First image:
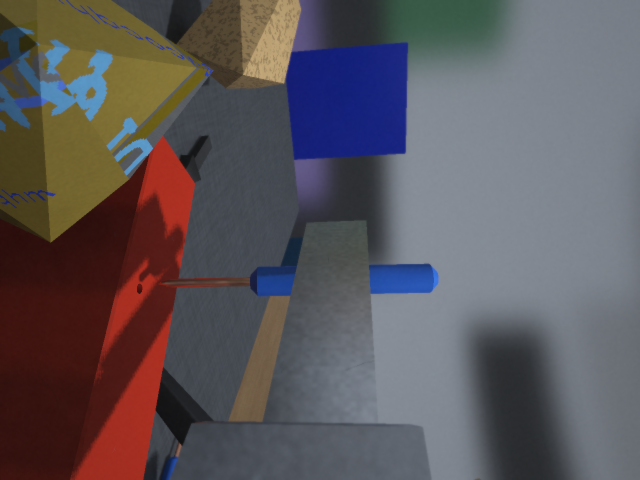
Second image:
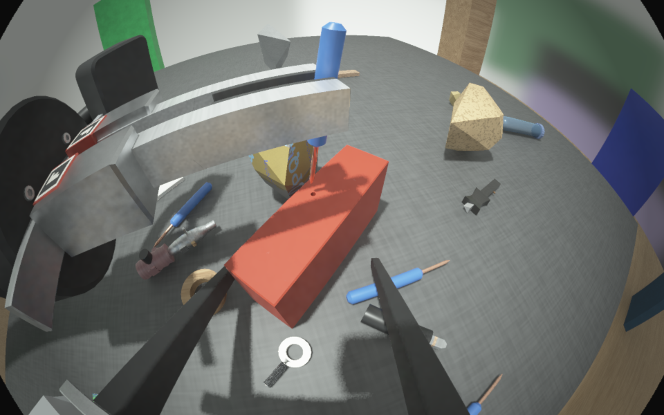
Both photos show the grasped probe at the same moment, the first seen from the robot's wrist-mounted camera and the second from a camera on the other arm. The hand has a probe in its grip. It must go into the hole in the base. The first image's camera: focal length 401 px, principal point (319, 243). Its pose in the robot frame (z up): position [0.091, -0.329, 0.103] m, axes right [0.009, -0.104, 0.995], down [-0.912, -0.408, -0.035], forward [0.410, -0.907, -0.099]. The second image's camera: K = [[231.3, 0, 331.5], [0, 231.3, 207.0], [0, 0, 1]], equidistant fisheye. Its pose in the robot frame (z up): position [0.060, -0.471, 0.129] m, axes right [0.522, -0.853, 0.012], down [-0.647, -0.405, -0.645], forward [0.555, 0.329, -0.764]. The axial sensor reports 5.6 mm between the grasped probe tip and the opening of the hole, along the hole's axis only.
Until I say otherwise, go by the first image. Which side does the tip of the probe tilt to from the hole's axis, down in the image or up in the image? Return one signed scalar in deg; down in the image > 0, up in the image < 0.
0

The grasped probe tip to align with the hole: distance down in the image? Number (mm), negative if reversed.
1.2

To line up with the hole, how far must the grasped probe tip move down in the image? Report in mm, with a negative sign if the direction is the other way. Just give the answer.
1.2
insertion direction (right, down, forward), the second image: [-0.01, 0.65, 0.76]

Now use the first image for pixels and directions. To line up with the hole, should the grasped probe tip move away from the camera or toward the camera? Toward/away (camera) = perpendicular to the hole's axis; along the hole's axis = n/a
away

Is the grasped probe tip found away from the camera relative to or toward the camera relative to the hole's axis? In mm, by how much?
toward, 1.1 mm
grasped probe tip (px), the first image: (158, 283)
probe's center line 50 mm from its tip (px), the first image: (353, 279)
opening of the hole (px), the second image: (313, 194)

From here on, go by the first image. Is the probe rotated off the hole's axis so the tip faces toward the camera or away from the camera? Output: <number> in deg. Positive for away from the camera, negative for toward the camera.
-8

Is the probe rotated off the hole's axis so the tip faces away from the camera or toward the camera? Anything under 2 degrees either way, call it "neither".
toward
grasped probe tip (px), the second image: (311, 183)
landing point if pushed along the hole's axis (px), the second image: (311, 192)
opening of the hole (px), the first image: (139, 288)
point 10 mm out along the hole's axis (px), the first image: (176, 287)
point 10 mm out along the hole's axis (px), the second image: (312, 179)
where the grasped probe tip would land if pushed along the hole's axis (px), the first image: (137, 284)
